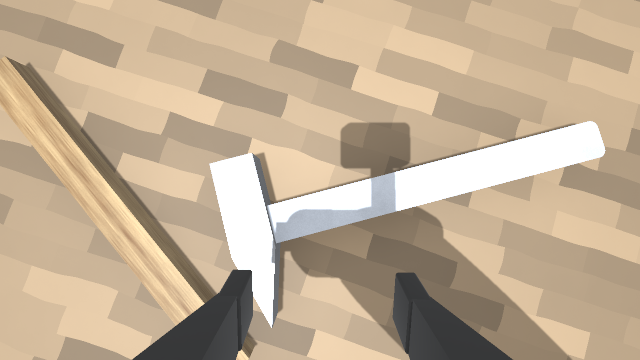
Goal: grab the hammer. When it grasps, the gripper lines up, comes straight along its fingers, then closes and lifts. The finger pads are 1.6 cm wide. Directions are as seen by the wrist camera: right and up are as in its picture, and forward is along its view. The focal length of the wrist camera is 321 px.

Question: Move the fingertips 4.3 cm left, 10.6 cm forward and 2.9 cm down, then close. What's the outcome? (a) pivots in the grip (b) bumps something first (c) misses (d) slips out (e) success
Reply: a
